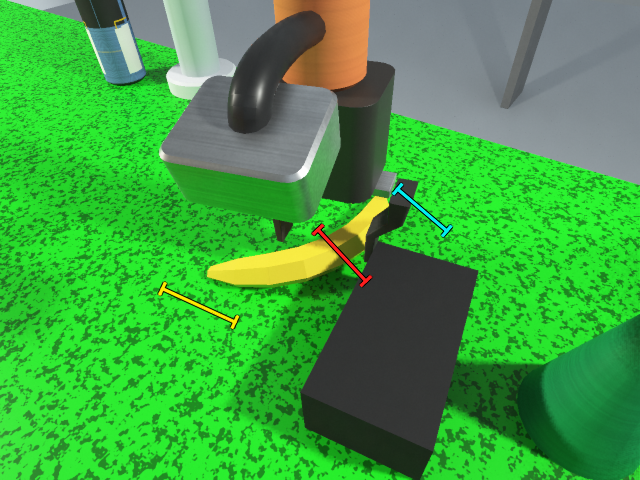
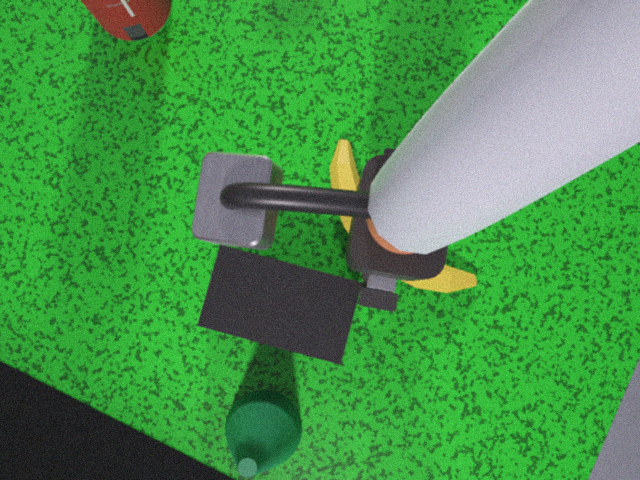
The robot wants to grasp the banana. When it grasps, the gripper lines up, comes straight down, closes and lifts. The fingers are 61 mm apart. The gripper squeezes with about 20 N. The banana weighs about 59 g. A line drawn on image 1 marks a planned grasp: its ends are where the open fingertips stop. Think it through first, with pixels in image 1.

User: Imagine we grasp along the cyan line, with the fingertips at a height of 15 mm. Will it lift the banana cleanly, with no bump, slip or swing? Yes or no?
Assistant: Open fingertips: [397, 189] and [446, 230]
Way in: clear.
Between the pads: nothing. They close 7 mm to the side of it.
Answer: No
